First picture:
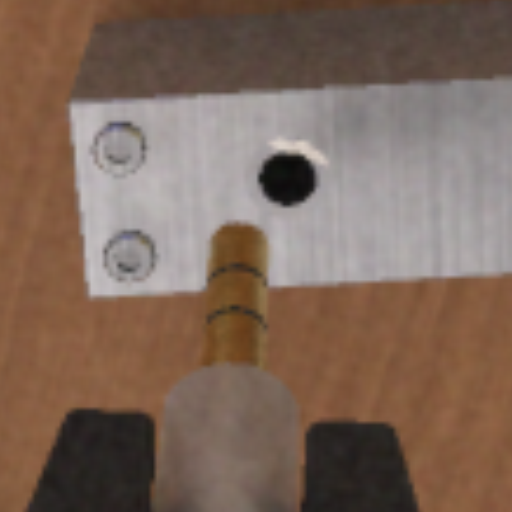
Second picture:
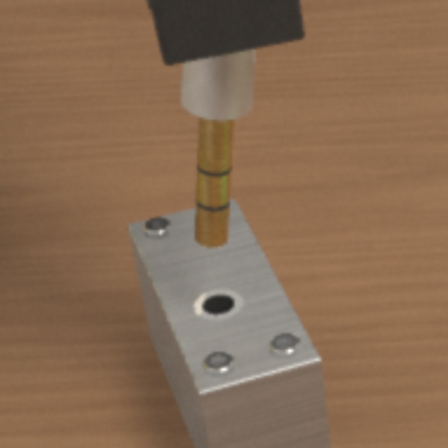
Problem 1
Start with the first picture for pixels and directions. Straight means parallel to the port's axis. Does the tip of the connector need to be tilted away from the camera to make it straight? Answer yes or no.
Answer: yes

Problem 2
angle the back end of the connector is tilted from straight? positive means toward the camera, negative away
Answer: -9.6°

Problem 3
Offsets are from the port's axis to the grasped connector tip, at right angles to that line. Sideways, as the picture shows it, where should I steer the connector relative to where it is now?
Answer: Further right
